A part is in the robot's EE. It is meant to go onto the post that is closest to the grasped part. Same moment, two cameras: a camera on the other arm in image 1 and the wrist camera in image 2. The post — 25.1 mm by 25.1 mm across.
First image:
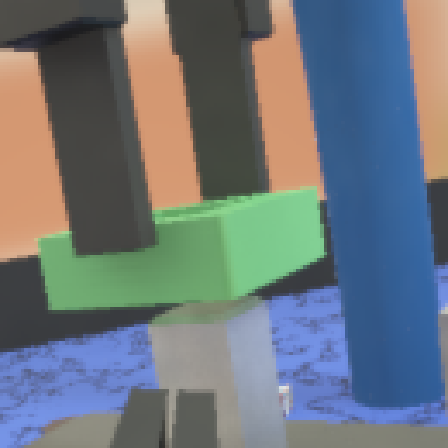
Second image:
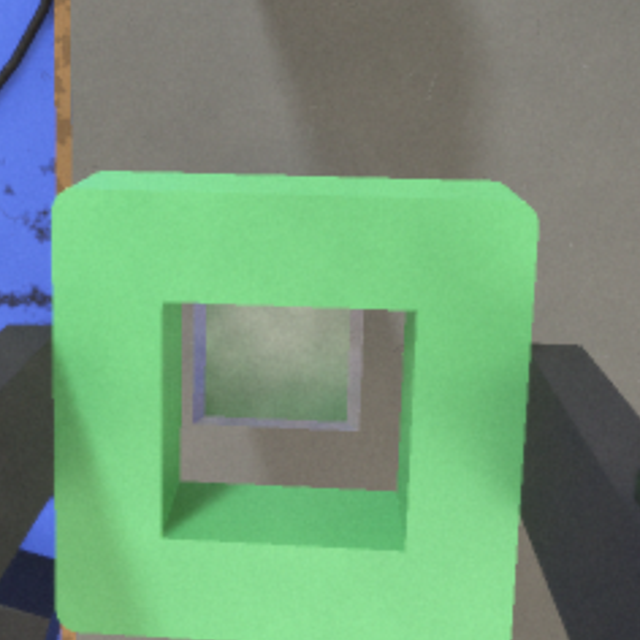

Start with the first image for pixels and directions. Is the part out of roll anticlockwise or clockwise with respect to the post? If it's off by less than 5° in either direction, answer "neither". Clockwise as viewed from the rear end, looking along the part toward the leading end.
neither
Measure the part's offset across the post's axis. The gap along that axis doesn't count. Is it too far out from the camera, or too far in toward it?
Too far in toward the camera, 1 mm.
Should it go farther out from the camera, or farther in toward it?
Farther out from the camera, 1 mm.
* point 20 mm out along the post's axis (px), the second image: (269, 390)
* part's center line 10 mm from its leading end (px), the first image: (185, 247)
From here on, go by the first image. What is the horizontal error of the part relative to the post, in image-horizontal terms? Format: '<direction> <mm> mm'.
left 3 mm
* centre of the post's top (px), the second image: (276, 350)
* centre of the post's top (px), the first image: (206, 306)
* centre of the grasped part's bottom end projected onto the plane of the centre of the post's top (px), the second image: (292, 367)
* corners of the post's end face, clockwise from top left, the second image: (206, 277), (351, 282), (346, 422), (204, 416)
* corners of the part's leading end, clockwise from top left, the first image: (46, 311), (160, 269), (328, 255), (234, 300)
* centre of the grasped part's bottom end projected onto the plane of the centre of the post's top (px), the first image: (195, 308)
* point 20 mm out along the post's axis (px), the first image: (195, 236)
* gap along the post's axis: 8 mm
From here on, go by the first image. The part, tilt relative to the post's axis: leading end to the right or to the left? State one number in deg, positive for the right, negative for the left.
0
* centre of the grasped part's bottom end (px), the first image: (191, 282)
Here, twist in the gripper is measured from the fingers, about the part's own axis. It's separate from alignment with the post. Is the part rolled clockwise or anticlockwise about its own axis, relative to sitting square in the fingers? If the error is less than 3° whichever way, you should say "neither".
neither
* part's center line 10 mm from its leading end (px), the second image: (288, 403)
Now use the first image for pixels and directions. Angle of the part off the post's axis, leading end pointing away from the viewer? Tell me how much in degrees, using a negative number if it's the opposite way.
0
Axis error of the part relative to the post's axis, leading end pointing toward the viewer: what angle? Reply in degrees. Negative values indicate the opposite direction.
0
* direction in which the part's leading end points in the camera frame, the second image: [0.09, -0.19, 0.98]
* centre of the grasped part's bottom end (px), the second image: (290, 382)
